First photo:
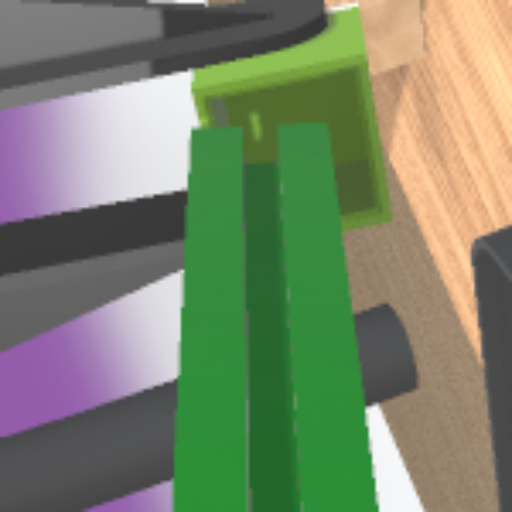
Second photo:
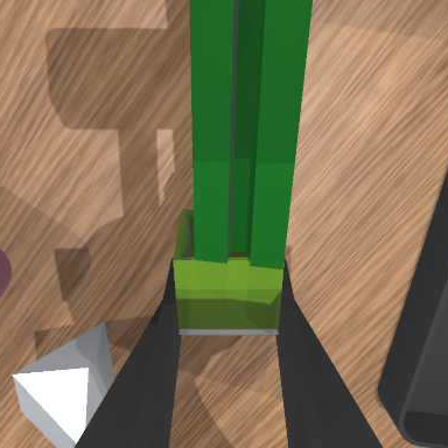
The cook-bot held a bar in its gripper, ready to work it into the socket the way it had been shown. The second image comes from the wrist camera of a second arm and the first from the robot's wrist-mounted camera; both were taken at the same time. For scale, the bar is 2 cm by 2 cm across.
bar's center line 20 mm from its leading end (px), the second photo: [248, 162]

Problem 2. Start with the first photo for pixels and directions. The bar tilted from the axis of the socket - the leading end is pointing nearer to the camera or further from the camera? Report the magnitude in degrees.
1° nearer

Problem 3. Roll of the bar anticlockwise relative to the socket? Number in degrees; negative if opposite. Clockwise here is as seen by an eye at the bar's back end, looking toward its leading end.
-9

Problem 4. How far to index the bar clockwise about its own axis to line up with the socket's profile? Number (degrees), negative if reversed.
-9
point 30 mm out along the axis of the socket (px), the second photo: [228, 110]

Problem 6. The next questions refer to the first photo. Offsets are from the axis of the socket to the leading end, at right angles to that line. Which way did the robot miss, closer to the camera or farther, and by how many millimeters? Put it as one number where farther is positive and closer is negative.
+5 mm

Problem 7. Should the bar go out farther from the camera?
No
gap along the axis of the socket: 1 mm
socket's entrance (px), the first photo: [295, 158]
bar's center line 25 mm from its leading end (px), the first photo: [266, 270]
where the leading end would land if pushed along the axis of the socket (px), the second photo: [244, 244]
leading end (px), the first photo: [262, 191]
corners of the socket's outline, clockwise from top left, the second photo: [189, 213], [267, 213], [273, 255], [183, 255]
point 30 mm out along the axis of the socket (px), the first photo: [299, 248]
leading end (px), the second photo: [244, 242]
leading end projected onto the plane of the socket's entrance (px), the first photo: [262, 189]
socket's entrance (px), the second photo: [228, 232]
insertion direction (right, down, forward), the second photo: [0.00, 0.81, 0.58]
